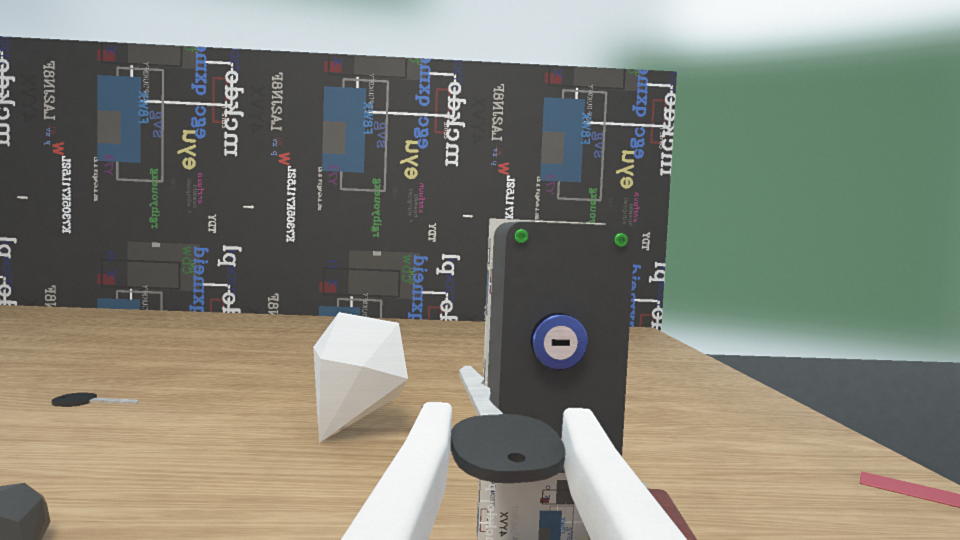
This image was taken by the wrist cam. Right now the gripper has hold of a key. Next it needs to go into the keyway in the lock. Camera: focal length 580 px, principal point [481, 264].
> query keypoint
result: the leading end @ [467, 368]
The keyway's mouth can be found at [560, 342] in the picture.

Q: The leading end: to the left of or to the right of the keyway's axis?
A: Left

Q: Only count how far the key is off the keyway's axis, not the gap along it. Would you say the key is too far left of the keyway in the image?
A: Yes

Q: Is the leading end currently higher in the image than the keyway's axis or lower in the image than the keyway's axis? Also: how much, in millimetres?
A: 2 mm lower

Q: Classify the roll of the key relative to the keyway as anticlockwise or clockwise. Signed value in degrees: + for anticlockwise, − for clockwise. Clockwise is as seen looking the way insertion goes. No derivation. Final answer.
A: 0.0

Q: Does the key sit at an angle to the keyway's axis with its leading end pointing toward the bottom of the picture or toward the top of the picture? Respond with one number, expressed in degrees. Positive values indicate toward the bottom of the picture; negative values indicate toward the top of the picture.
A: -8.6

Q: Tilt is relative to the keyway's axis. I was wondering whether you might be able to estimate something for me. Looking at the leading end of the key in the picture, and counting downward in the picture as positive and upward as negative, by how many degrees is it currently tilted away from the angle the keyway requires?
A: -8.6°

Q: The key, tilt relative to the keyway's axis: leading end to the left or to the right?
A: Left

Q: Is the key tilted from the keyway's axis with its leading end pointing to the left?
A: Yes
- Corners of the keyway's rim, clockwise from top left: [551, 339], [570, 339], [569, 346], [551, 345]
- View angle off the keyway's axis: 17.2°
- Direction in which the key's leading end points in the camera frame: [-0.22, -0.21, 0.95]
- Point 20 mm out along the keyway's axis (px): [574, 354]
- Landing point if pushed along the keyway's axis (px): [462, 349]
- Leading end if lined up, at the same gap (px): [580, 360]
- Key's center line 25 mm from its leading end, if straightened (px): [473, 391]
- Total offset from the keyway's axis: 36 mm
